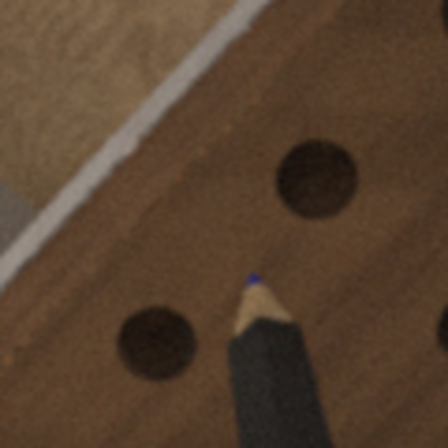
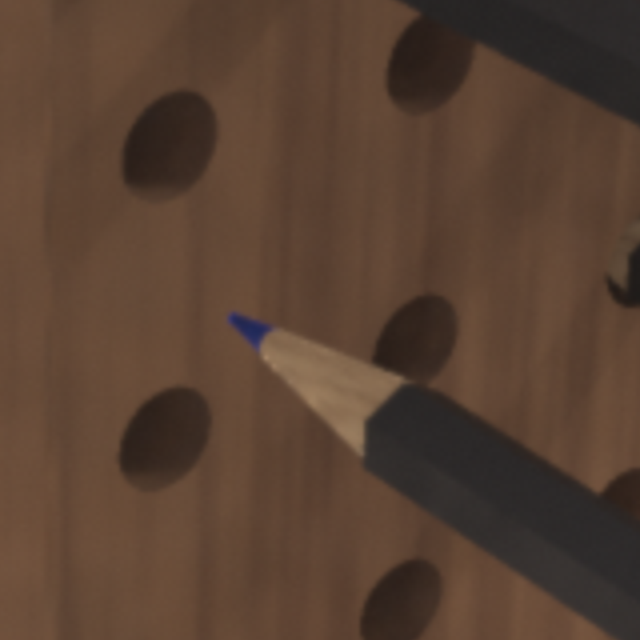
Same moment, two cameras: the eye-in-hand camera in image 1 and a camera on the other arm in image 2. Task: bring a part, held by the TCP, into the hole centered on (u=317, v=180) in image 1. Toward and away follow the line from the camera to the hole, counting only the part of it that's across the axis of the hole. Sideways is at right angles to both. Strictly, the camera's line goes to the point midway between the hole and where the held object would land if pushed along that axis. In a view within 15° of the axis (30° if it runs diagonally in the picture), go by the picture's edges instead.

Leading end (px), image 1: (253, 277)
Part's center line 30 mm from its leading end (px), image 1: (274, 382)
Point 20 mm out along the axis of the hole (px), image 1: (339, 223)
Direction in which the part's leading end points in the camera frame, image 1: [0.00, -0.35, 0.94]
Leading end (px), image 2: (231, 316)
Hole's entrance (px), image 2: (169, 147)
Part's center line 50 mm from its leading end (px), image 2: (620, 574)
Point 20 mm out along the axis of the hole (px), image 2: (309, 231)
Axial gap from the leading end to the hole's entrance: 0.0091 m
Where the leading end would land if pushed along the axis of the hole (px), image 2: (171, 277)
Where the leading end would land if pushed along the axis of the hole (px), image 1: (247, 255)
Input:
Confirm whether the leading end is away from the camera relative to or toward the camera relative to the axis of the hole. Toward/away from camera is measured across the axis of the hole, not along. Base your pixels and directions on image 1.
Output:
Away
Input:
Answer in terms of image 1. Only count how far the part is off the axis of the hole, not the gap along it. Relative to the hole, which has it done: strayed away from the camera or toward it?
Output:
away
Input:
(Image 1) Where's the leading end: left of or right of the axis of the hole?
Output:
Left
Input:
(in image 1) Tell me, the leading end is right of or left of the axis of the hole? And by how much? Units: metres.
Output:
Left, 0.0120 m
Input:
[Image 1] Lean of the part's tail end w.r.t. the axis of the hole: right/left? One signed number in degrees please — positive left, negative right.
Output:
1
